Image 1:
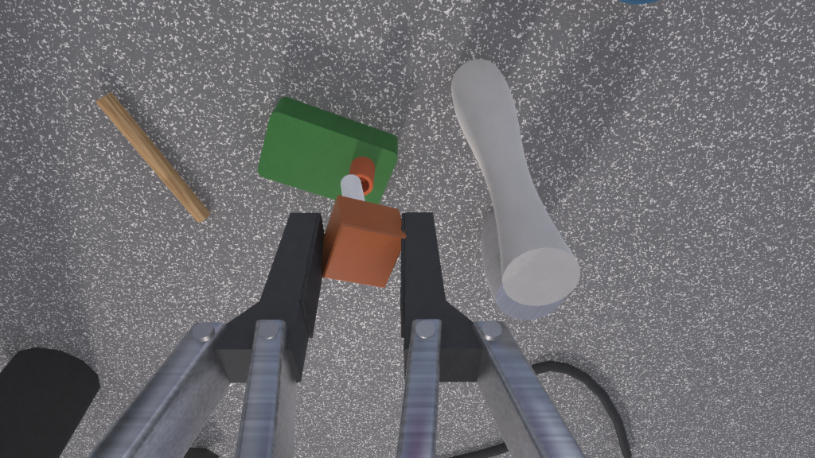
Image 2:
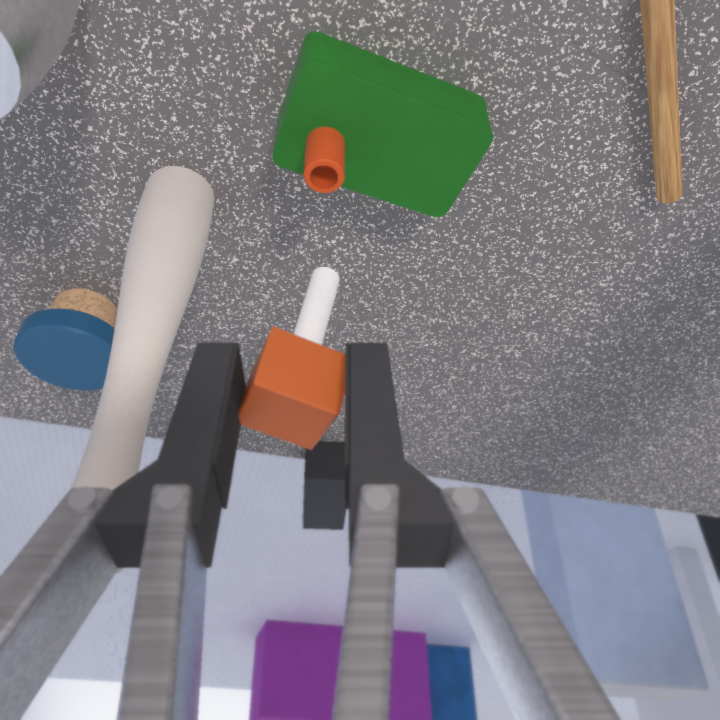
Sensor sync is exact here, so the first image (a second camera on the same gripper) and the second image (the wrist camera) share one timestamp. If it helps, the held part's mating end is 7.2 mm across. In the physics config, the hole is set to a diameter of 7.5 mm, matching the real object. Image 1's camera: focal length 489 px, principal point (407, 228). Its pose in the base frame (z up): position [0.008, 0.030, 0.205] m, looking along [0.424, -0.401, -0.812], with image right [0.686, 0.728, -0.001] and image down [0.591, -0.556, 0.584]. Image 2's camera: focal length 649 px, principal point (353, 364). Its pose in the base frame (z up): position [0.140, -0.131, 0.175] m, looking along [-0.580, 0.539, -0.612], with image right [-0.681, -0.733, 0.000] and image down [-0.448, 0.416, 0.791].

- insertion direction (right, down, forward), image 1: [0.00, -0.58, 0.81]
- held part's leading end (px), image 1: (350, 183)
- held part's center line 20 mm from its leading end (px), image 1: (356, 213)
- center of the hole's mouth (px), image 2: (323, 177)
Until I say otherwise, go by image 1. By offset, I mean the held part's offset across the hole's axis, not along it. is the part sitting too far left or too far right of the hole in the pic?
too far left
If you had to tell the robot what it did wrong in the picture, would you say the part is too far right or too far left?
I'd say it's too far left.
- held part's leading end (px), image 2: (325, 277)
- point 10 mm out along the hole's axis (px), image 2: (322, 201)
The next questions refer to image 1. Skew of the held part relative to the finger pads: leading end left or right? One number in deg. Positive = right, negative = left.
-11
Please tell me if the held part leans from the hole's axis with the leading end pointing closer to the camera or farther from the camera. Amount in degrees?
3 degrees farther
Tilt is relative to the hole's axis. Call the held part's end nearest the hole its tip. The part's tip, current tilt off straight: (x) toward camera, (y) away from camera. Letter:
y
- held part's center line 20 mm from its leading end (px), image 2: (308, 336)
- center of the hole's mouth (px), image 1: (360, 185)
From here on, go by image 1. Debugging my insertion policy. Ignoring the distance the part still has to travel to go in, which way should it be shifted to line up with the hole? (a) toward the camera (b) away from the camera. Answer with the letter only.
b
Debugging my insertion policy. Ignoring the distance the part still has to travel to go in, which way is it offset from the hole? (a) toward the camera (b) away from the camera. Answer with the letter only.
a
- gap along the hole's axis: 22.6 mm
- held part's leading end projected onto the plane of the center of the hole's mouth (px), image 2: (328, 219)
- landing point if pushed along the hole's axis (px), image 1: (356, 154)
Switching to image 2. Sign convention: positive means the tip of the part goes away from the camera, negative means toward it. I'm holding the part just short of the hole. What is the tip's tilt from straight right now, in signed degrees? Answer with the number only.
-2
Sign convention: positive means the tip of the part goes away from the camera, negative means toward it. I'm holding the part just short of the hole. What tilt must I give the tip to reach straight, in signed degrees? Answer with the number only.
2
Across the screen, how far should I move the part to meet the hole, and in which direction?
1.5 mm to the left
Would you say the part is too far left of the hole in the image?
No
